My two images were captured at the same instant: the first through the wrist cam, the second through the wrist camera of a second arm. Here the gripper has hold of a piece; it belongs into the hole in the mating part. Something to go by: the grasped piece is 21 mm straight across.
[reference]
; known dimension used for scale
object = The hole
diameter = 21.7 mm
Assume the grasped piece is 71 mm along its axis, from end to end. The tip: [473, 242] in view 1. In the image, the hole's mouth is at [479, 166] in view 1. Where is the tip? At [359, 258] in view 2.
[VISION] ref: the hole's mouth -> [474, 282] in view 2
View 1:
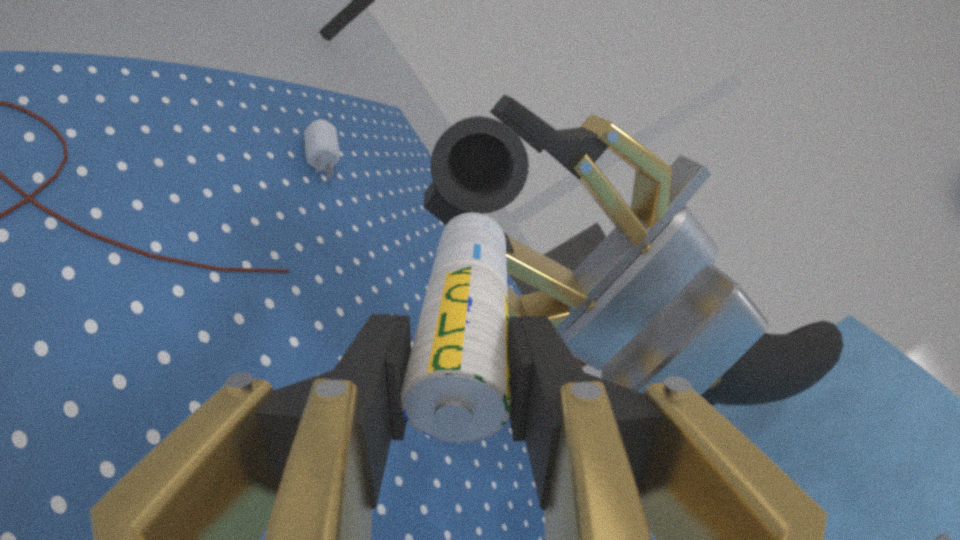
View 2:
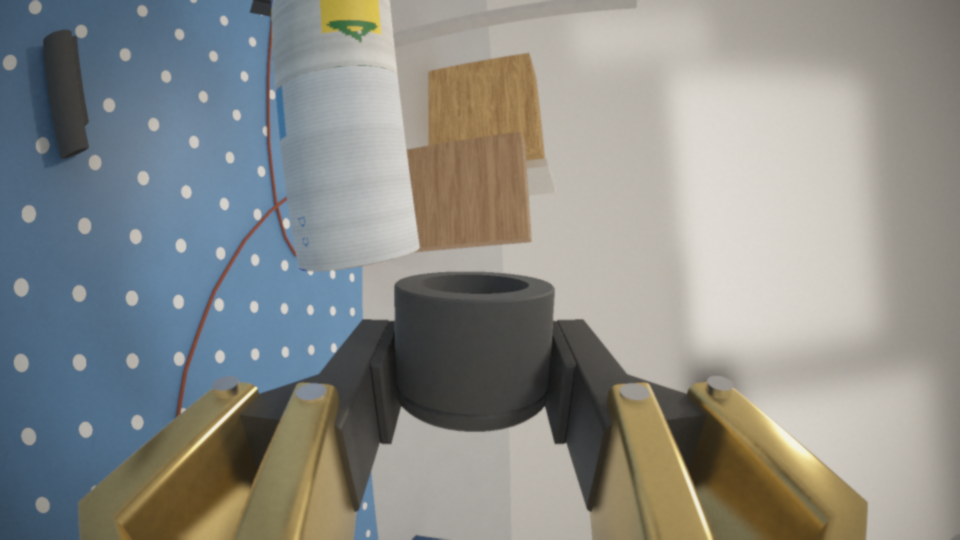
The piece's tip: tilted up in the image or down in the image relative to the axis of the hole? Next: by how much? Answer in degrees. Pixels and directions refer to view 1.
up, 8 deg
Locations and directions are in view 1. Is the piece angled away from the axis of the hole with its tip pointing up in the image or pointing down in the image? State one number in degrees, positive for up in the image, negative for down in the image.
8
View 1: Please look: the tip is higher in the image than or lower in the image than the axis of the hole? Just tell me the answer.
lower
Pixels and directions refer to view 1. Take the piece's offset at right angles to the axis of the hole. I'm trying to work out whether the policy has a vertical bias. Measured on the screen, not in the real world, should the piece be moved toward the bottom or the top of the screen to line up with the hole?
Top
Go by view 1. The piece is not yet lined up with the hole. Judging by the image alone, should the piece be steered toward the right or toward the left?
Toward the right
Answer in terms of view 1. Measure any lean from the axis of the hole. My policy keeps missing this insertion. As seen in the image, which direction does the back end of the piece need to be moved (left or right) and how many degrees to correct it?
Right, 3 degrees
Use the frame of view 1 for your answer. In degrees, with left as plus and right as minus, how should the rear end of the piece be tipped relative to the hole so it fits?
-3°
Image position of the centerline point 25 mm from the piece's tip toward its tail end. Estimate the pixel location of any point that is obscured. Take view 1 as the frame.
[468, 283]
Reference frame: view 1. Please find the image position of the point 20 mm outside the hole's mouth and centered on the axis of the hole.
[480, 176]
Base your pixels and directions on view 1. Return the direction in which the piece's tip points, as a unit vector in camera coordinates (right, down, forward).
[0.05, -0.51, 0.86]
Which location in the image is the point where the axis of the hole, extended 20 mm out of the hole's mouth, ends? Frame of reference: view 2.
[476, 181]
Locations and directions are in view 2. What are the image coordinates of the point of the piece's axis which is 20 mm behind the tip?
[342, 141]
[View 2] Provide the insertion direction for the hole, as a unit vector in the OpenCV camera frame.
[-0.02, 0.99, 0.15]
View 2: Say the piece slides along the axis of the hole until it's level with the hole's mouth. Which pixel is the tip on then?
[359, 293]
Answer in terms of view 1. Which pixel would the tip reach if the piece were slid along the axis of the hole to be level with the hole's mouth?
[473, 236]
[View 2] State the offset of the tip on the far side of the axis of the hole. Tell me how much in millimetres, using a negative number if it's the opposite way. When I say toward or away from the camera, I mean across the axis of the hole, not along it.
-10.8
